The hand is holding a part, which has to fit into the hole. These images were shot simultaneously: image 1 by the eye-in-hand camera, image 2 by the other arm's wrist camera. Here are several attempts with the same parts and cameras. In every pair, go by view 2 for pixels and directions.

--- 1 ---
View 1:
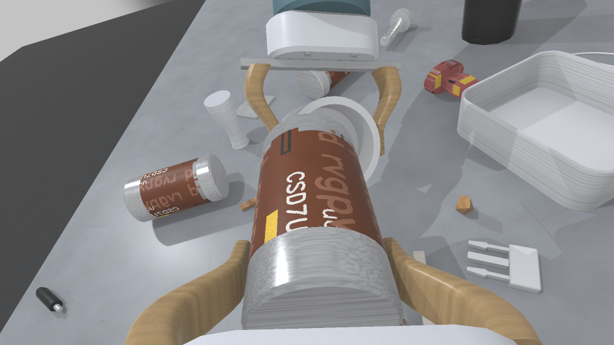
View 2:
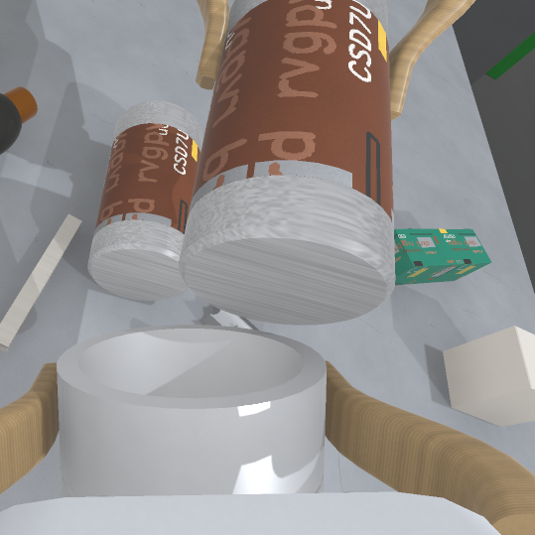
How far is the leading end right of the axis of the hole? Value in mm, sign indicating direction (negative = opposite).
+24.4

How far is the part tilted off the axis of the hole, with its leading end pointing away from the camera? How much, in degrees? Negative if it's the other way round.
-34

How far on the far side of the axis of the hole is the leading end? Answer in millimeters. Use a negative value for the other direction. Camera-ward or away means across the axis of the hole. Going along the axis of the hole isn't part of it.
+6.3
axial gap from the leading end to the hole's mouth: 17.7 mm

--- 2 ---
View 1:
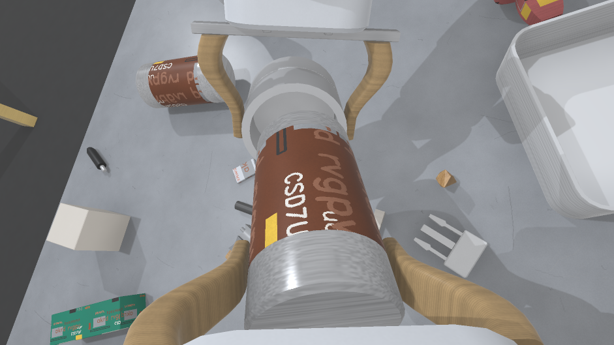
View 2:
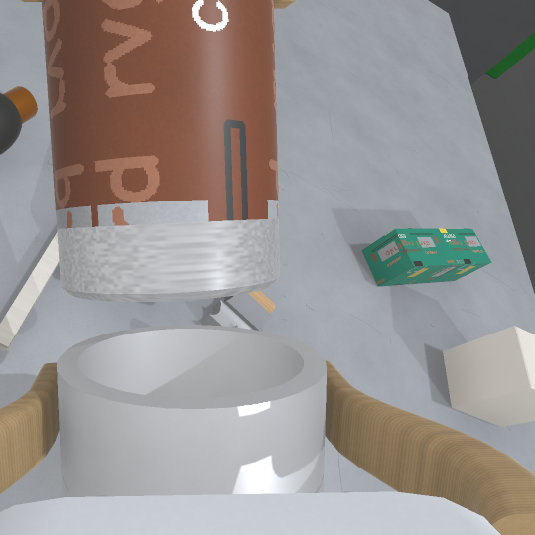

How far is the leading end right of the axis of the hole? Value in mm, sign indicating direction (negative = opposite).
-5.0

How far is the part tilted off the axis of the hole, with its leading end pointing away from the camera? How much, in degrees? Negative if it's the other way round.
-1

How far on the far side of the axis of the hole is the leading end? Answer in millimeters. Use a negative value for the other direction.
-0.6
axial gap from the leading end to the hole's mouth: 19.5 mm

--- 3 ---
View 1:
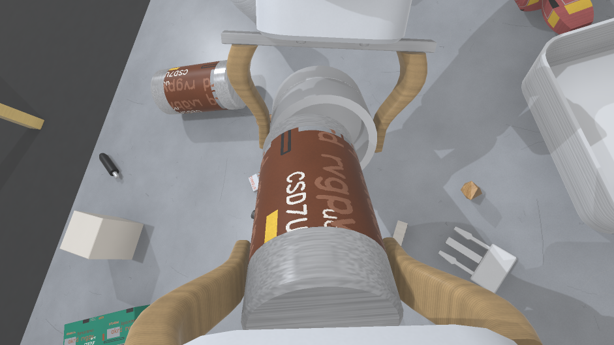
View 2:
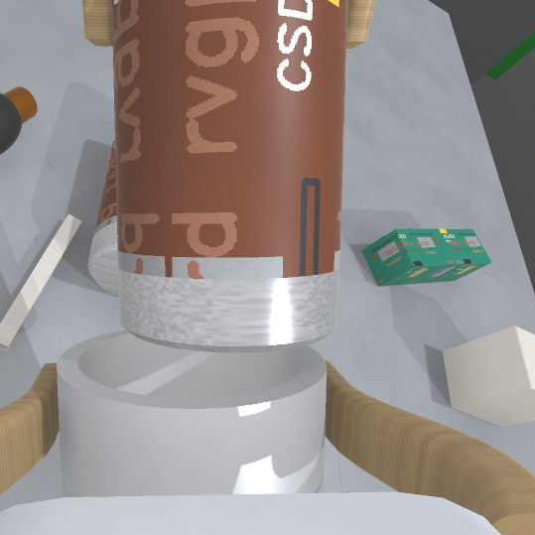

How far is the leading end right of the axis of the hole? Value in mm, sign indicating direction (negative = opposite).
+9.8

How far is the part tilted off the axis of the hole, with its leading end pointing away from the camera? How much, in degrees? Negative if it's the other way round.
0

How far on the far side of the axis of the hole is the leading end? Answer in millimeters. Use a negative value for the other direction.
+1.1
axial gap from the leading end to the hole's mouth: 8.5 mm

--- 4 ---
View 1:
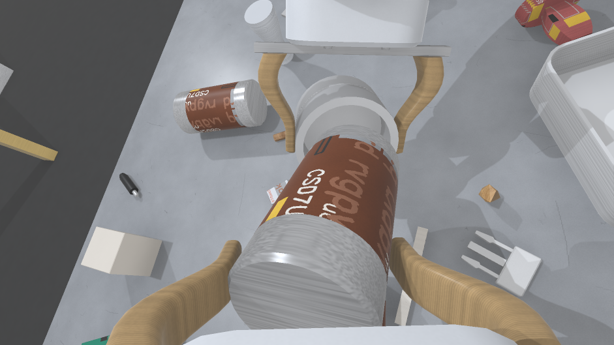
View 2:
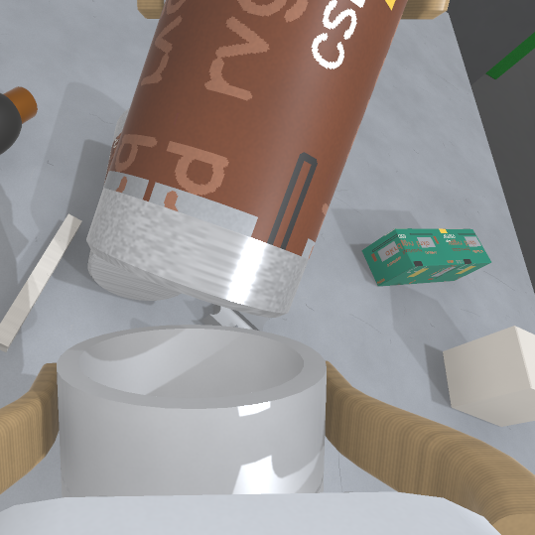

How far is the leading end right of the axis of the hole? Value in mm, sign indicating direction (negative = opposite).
-1.1

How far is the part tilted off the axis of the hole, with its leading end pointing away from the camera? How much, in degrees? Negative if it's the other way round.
-2

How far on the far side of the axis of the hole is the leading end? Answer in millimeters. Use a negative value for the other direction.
+2.5
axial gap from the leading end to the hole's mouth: 20.4 mm

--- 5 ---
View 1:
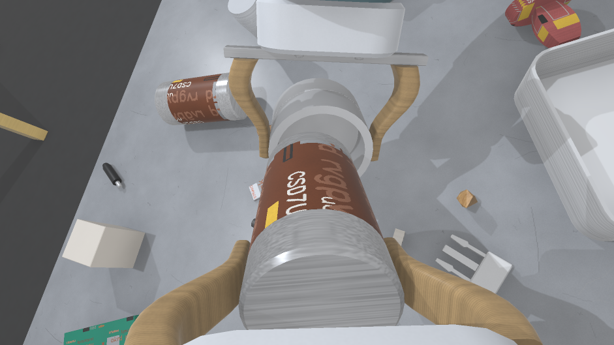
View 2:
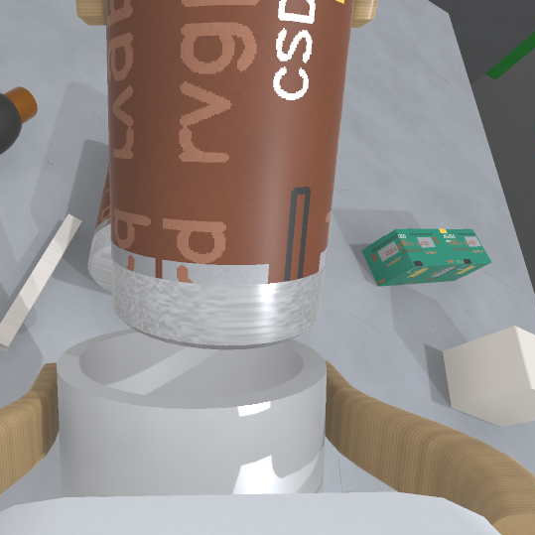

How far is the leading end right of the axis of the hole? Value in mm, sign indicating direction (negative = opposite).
+6.8

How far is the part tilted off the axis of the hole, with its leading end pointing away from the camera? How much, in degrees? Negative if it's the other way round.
+9

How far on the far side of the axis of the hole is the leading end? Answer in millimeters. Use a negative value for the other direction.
+7.2
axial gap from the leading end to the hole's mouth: 11.6 mm

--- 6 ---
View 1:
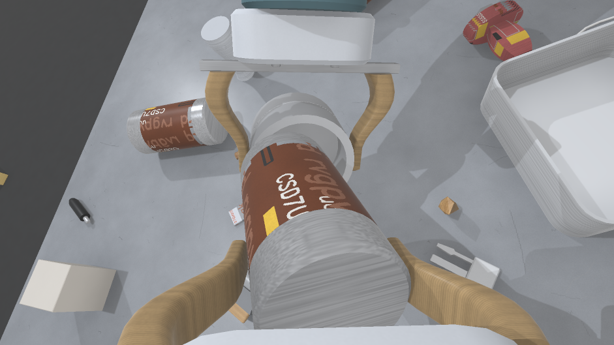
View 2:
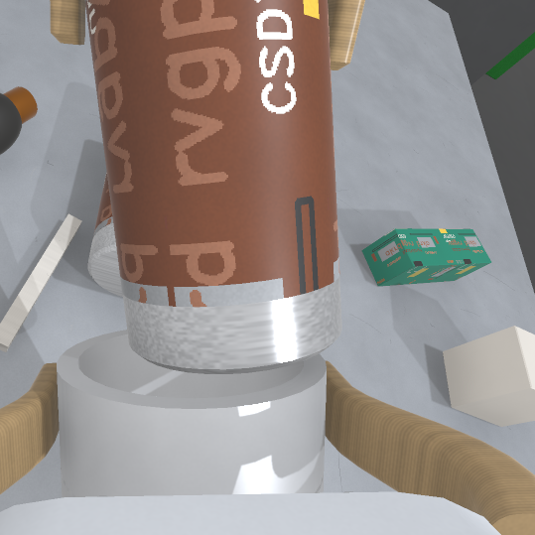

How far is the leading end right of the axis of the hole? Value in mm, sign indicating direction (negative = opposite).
+11.8

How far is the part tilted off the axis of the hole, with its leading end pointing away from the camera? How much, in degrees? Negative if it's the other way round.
+4

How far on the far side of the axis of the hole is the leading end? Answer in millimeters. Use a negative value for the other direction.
+3.7
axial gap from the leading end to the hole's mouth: 4.8 mm
